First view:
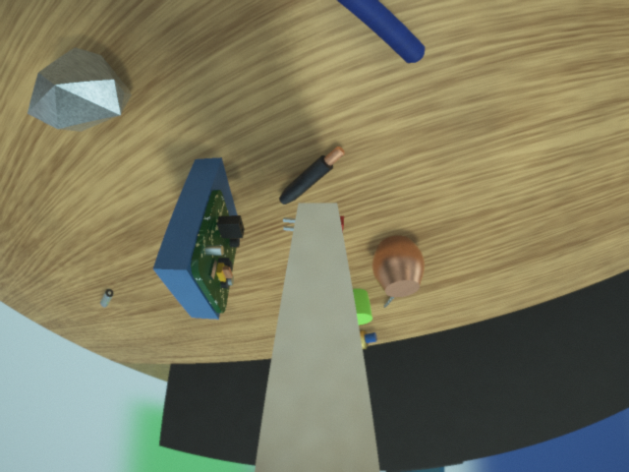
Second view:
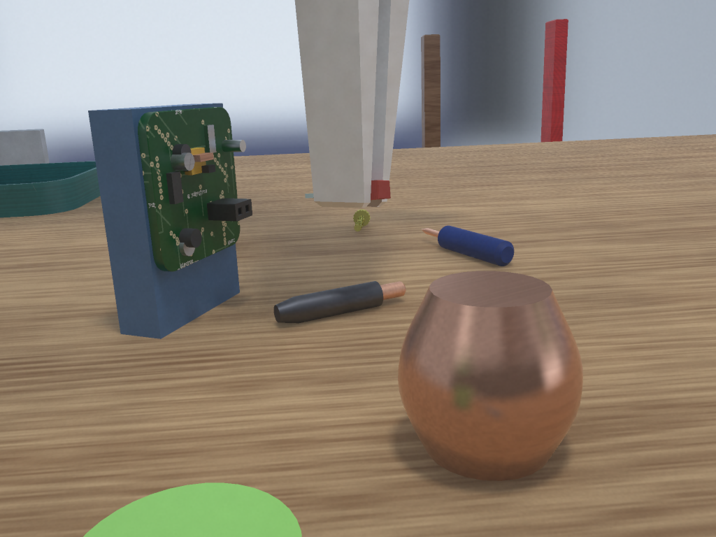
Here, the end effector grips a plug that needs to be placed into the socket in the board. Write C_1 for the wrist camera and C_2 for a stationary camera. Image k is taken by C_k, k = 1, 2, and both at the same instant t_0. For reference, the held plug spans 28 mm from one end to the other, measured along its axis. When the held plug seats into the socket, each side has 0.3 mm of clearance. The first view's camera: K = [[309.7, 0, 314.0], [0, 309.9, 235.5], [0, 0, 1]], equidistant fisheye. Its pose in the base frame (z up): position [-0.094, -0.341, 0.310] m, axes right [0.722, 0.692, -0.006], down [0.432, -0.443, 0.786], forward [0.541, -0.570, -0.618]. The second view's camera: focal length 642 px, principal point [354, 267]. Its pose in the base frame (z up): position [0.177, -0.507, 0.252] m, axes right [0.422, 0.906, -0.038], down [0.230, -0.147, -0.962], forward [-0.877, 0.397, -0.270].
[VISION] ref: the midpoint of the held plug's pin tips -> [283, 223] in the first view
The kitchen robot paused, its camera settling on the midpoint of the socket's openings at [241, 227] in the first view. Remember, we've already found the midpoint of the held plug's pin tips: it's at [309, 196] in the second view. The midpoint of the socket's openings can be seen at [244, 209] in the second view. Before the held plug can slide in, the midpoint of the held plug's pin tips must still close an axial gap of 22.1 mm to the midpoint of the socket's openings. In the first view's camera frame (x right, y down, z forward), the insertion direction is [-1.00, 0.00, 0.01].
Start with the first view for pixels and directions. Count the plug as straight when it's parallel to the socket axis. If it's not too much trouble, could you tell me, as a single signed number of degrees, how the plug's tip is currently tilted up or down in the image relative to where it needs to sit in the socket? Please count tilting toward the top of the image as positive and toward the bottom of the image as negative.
+5.7°
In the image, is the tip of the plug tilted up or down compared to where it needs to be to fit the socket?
up
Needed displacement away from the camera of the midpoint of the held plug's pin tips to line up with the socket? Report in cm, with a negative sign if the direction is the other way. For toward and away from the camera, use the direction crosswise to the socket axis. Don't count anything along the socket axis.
0.82
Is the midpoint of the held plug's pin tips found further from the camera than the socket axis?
no
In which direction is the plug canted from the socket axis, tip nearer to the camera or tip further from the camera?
further
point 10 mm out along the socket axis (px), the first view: [261, 226]
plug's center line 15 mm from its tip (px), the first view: [315, 226]
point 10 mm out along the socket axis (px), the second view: [269, 210]
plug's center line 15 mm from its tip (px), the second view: [349, 192]
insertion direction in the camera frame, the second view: [-0.93, -0.06, 0.35]
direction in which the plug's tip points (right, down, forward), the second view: [-0.92, 0.03, 0.40]
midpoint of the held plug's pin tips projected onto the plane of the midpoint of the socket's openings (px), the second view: [253, 194]
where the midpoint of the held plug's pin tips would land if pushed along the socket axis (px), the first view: [237, 224]
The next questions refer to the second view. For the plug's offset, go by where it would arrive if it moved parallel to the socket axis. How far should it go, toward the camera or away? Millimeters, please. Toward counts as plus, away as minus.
+6.3 mm
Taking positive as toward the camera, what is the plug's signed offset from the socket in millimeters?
-6.3 mm
